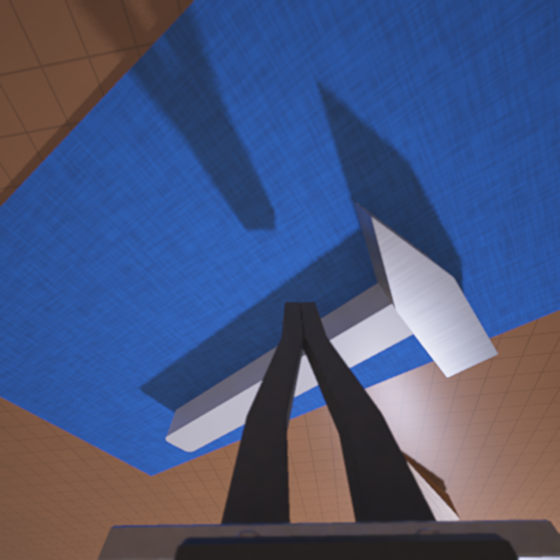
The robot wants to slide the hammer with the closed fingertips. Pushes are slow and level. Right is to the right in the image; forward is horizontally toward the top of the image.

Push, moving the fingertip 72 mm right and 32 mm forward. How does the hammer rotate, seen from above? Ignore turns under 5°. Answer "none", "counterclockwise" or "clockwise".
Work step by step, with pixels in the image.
The push goes from [299, 310] to [451, 255].
In the image, it goes mostly right.
The center of mass is at [406, 311]. Projected to the push's height, it's at [415, 323].
The push's line passes above the center of mass.
Pushing right, above the center of mass, turns it clockwise.
Answer: clockwise
